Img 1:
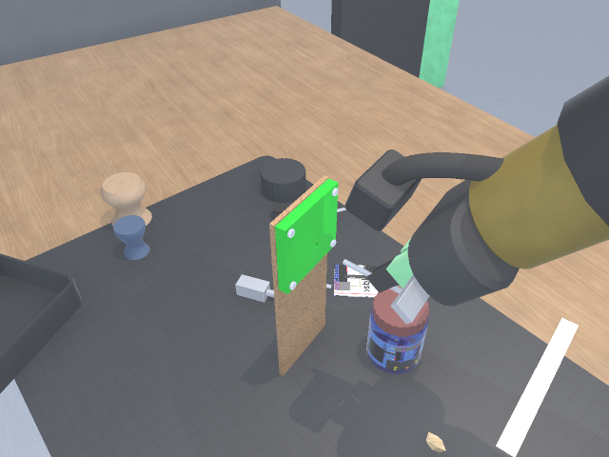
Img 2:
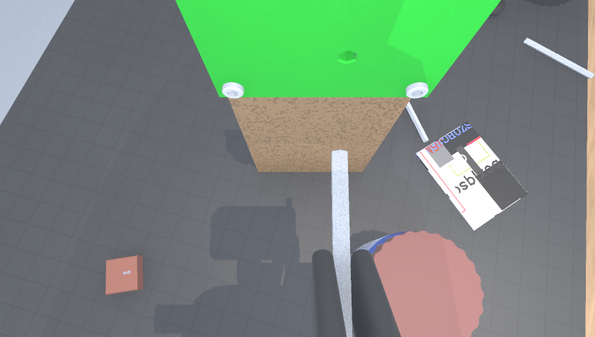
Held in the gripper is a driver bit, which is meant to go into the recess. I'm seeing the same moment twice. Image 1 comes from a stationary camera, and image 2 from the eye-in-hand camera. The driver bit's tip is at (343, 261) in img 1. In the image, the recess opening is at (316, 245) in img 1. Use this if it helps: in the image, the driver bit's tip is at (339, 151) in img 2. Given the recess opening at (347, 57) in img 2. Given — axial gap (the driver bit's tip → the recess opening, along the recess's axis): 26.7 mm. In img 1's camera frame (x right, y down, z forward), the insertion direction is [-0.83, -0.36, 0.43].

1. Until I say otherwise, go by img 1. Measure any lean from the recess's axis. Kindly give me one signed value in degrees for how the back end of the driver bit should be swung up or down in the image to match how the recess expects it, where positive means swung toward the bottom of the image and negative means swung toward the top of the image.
-2.9°
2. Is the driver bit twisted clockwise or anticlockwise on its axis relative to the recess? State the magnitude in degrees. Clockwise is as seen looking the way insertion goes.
0.0°
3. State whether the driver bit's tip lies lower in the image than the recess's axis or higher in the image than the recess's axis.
lower
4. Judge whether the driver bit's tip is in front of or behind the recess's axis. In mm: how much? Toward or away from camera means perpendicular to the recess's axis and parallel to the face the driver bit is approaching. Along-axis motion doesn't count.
in front, 2.4 mm
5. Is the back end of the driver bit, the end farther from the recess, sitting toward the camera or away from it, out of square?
Away from it
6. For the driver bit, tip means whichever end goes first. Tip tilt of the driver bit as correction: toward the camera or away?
As correction, the tip should be tilted 2.2° away from the camera.
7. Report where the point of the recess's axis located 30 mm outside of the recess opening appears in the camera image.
(349, 260)
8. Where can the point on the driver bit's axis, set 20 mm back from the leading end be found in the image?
(366, 273)
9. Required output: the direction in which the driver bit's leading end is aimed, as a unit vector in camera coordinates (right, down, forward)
[-0.82, -0.42, 0.40]
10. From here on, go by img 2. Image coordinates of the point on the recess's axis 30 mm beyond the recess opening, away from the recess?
(353, 165)
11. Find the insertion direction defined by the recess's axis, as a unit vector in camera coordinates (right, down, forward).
[0.00, -0.96, 0.29]
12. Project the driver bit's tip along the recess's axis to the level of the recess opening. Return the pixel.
(335, 56)
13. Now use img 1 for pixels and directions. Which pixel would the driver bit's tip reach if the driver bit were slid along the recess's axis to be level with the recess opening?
(314, 247)
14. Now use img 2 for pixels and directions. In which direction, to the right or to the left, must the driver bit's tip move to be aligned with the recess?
right
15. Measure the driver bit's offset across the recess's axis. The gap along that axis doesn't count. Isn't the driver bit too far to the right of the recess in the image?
No
